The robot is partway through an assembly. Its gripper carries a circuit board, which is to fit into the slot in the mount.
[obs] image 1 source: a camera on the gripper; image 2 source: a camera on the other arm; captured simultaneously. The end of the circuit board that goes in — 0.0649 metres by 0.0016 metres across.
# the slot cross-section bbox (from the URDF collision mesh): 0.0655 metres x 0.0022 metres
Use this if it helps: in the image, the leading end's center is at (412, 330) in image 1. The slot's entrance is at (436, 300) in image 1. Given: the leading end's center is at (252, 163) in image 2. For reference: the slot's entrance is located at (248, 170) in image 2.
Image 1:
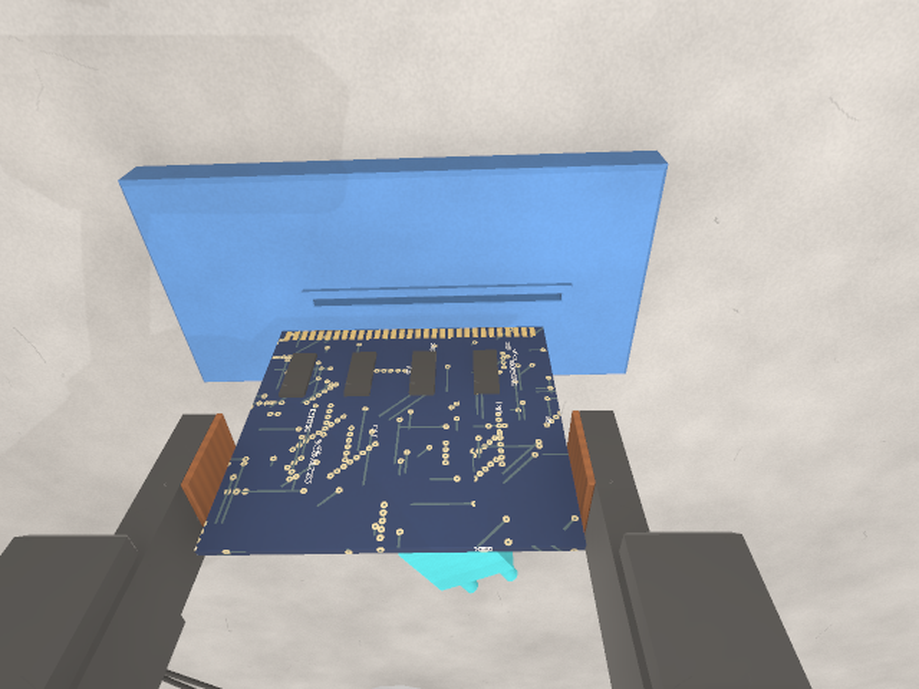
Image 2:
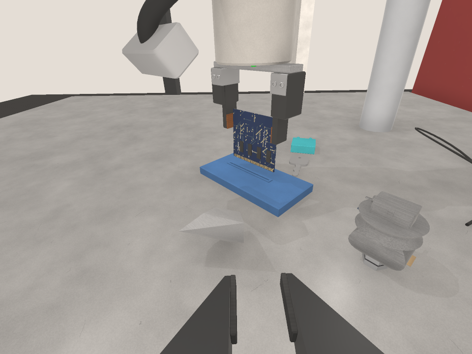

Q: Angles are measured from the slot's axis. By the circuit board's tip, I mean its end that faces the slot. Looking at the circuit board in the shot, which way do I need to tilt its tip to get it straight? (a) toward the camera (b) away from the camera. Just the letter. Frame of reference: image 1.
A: b
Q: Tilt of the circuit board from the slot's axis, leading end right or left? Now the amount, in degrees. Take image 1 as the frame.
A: 1° left
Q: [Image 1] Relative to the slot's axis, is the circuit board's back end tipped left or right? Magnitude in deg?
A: 1° right
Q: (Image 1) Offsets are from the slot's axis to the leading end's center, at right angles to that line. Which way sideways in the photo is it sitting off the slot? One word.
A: left
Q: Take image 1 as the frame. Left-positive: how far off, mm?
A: 5 mm
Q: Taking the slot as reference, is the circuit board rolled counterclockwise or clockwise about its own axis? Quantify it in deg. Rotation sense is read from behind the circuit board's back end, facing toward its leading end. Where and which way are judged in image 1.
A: 1° clockwise
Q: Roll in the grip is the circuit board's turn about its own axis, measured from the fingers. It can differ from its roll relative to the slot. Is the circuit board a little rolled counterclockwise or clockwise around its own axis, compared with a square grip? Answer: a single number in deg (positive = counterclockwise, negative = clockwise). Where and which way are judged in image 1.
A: 0
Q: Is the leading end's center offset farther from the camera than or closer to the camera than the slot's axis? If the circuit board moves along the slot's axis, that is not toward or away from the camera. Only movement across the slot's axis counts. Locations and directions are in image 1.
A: Farther
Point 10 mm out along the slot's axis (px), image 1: (435, 322)
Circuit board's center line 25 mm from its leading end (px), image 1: (405, 402)
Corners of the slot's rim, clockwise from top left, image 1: (315, 300), (559, 294), (558, 301), (316, 306)
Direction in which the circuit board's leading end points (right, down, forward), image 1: [0.00, -0.64, 0.77]
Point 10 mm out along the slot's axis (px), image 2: (248, 163)
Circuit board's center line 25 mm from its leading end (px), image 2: (253, 143)
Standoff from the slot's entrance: 11 mm
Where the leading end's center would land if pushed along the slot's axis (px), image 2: (252, 171)
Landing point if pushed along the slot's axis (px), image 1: (415, 306)
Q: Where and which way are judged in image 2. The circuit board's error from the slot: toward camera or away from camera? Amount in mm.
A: Toward camera, 3 mm.
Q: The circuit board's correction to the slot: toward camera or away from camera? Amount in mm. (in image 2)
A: Away from camera, 3 mm.
